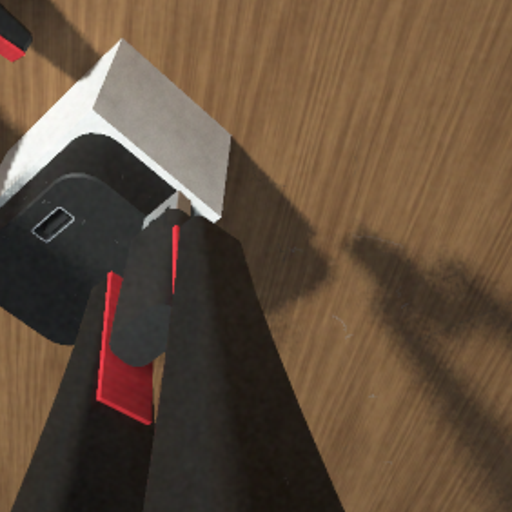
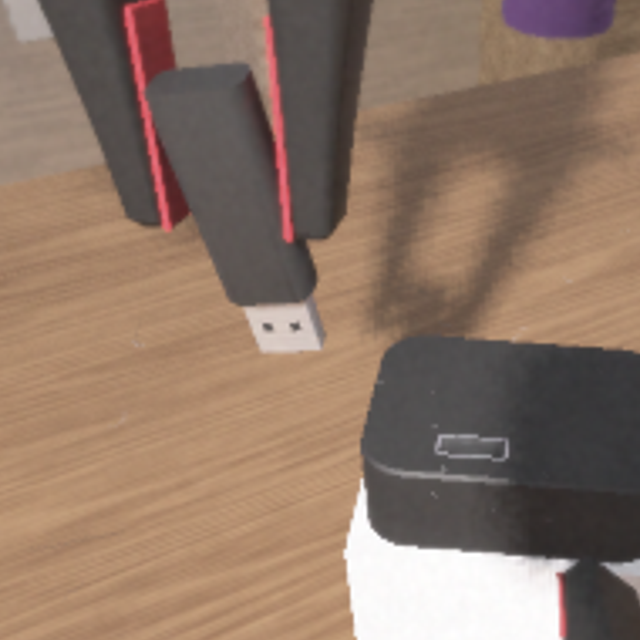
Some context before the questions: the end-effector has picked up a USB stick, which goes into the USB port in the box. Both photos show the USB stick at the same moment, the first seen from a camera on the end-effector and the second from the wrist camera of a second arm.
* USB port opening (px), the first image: (52, 224)
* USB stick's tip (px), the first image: (167, 210)
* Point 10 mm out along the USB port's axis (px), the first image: (43, 249)
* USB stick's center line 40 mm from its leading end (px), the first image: (152, 311)
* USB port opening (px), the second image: (471, 446)
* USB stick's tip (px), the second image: (294, 344)
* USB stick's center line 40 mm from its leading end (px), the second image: (215, 132)
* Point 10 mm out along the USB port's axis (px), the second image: (473, 404)
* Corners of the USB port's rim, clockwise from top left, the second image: (440, 435), (505, 440), (504, 458), (437, 453)
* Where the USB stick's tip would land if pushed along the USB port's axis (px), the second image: (301, 392)
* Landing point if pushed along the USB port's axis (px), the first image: (173, 183)
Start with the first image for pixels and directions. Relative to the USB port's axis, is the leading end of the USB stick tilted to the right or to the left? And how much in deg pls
Left, 1 degree
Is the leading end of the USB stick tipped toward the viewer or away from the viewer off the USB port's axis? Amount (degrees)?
Away, 10 degrees
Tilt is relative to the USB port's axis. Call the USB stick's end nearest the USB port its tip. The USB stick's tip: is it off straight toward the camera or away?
Away, by 10°.
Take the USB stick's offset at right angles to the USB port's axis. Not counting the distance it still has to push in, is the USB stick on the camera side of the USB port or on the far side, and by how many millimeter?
On the camera side, 26 mm.
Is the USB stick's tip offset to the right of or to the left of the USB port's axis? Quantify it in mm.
Right, 27 mm
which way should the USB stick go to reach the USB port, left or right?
left
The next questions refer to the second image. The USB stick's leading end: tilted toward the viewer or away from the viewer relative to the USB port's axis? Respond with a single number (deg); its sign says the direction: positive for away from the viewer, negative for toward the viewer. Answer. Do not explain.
2
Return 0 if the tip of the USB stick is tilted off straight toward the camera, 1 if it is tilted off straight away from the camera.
1
